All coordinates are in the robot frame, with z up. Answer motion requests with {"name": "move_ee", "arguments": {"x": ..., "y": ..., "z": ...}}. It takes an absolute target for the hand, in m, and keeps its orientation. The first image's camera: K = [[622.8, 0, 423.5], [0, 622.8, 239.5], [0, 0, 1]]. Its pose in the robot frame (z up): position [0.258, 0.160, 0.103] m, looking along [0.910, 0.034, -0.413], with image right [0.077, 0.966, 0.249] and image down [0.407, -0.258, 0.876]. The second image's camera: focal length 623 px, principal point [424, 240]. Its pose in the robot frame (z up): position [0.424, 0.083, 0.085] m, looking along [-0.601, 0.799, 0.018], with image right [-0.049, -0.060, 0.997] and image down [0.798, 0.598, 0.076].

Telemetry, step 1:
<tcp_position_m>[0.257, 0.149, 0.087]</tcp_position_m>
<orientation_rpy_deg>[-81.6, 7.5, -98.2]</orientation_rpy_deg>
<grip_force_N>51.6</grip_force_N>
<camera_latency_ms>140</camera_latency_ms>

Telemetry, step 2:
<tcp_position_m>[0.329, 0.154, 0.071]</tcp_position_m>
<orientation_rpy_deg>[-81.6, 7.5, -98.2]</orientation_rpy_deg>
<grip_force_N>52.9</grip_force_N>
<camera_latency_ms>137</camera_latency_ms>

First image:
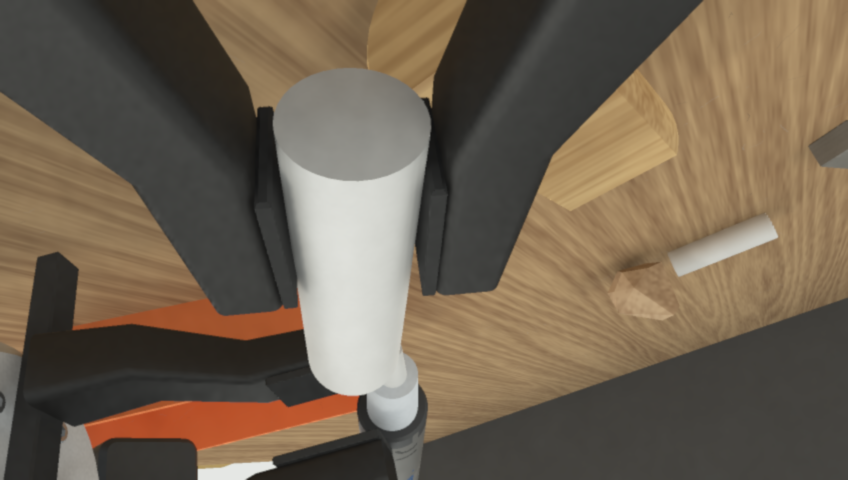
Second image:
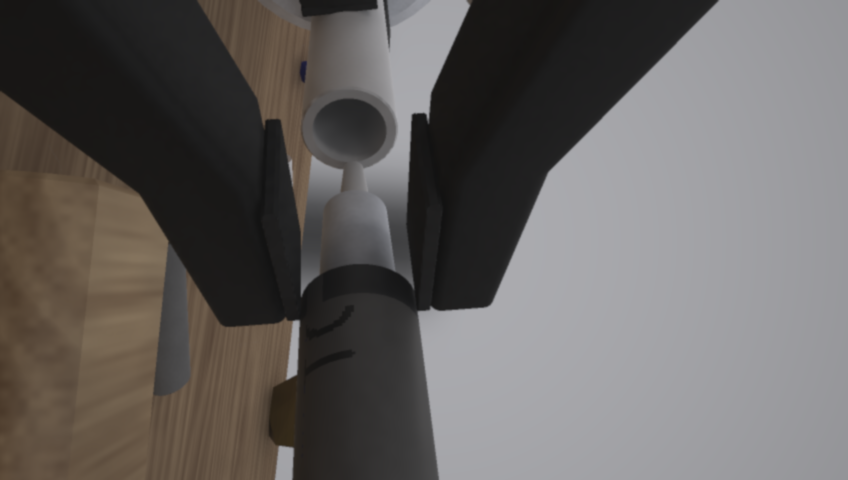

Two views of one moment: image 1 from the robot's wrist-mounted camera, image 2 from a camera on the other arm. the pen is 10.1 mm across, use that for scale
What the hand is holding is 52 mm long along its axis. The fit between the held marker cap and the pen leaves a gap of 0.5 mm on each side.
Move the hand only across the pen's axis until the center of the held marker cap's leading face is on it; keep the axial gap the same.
{"name": "move_ee", "arguments": {"x": 0.330, "y": 0.160, "z": 0.071}}
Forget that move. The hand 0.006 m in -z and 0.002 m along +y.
{"name": "move_ee", "arguments": {"x": 0.329, "y": 0.156, "z": 0.065}}
